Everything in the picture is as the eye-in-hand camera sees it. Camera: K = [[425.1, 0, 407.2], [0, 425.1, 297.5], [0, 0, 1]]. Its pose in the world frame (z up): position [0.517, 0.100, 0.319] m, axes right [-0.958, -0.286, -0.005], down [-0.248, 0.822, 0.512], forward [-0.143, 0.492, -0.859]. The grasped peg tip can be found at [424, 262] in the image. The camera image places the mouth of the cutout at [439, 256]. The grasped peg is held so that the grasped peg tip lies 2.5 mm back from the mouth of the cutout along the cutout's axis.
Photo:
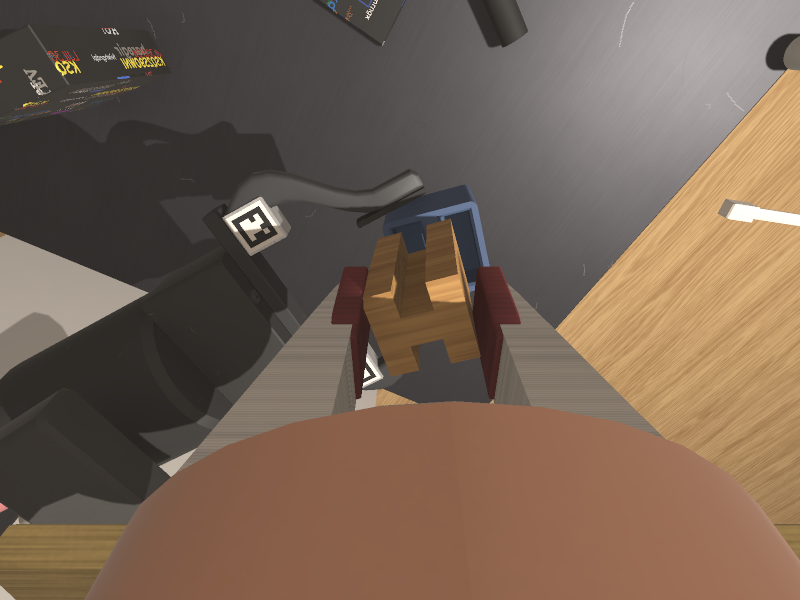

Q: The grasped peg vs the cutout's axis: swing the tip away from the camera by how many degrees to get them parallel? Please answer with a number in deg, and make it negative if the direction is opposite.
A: -1
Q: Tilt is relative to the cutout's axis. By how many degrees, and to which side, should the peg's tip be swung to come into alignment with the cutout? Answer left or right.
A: 2 degrees, left
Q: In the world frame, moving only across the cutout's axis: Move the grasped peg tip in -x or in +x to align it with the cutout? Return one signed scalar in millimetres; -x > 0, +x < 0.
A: +4.9
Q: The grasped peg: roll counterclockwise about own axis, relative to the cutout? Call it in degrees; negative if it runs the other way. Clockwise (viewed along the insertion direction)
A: +2
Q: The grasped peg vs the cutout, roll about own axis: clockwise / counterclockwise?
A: counterclockwise
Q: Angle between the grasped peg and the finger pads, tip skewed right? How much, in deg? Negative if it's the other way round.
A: +3
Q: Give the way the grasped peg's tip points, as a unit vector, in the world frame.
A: [-0.05, 0.03, -1.00]
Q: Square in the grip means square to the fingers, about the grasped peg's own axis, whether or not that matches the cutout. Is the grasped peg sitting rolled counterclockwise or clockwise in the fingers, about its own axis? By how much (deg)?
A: counterclockwise, 17 degrees
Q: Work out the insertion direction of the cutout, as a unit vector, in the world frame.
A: [-0.03, 0.03, -1.00]
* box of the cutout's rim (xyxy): [394, 212, 482, 296]
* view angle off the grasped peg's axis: 23 degrees
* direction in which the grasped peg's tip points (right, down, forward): [0.05, -0.47, 0.88]
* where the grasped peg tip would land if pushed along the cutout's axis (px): [424, 259]
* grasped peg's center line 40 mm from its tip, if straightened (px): [426, 319]
